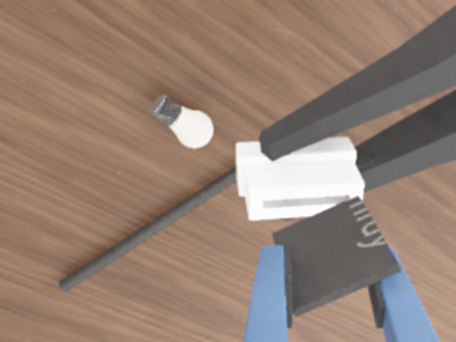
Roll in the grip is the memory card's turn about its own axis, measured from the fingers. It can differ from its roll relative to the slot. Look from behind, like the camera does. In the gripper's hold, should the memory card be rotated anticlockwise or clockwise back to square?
It should be rotated clockwise by 23.9 degrees.
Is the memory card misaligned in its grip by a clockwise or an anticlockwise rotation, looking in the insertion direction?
Anticlockwise
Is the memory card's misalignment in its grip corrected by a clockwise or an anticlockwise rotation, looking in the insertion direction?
Clockwise
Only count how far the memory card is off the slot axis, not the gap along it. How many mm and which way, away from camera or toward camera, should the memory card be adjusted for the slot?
4.5 mm away from the camera.
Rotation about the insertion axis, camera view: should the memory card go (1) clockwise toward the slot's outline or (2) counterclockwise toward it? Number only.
1
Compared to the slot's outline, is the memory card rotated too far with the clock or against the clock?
against
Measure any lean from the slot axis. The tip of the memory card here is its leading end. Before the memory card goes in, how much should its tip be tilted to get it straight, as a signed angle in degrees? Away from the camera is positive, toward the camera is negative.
-4.6°
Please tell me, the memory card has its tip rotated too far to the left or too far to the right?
Too far to the left.
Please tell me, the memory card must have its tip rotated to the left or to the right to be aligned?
To the right.
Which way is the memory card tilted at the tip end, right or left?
Left
